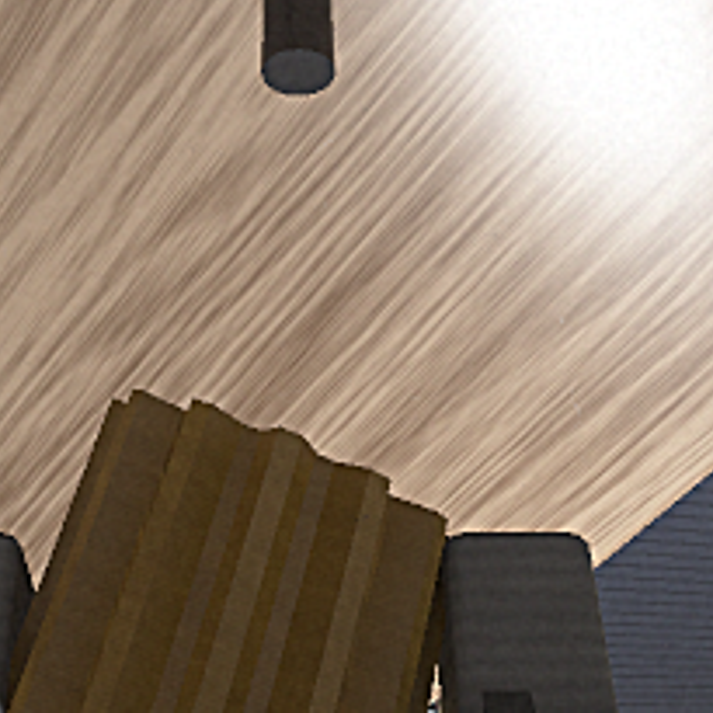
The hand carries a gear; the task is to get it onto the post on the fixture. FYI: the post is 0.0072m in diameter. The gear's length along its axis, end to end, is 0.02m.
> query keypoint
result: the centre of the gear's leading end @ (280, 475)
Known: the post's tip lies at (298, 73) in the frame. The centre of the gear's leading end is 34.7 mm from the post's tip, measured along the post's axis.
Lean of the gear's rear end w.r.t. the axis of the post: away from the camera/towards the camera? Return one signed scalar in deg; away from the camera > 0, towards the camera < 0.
+10
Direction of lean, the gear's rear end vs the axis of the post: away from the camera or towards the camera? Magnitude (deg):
away, 10°
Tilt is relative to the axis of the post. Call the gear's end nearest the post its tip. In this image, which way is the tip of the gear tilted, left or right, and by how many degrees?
Right, 19 degrees
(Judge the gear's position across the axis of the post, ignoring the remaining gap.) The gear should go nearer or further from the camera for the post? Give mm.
Nearer, 2.3 mm.
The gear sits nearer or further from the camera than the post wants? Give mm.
Further, 2.3 mm.
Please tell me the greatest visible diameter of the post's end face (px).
74 px
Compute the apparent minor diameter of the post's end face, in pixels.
46 px
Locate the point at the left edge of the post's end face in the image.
(261, 73)
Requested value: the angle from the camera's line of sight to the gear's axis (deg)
79°
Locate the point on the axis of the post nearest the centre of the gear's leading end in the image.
(306, 461)
